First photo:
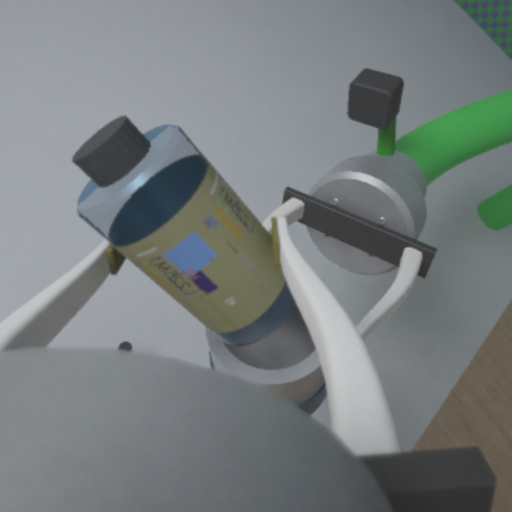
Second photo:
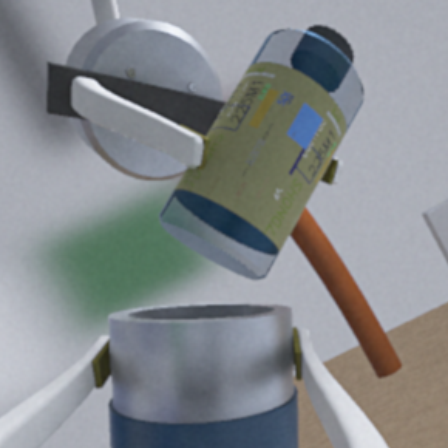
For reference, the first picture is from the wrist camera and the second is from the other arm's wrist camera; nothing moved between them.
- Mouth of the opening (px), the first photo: (271, 316)
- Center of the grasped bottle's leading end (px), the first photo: (258, 300)
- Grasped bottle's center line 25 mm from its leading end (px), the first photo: (224, 265)
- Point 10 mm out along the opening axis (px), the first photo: (271, 304)
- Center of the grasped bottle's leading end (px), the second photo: (210, 252)
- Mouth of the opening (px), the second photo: (203, 310)
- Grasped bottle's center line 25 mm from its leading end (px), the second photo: (243, 195)
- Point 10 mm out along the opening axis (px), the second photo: (202, 282)
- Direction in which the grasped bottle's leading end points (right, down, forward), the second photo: [-0.48, 0.87, -0.13]
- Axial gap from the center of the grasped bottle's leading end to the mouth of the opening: 20.8 mm
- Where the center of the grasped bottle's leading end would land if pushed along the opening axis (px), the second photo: (212, 308)
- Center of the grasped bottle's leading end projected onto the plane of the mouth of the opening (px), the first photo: (260, 324)
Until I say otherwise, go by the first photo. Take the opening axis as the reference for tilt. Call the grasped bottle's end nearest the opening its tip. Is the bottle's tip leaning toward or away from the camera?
It's leaning toward the camera.
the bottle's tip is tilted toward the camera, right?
yes
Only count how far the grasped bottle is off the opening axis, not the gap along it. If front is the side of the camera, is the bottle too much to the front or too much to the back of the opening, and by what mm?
Too much to the front, 3.9 mm.
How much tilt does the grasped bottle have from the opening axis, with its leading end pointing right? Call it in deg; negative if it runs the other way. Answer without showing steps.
31
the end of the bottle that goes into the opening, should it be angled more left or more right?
left
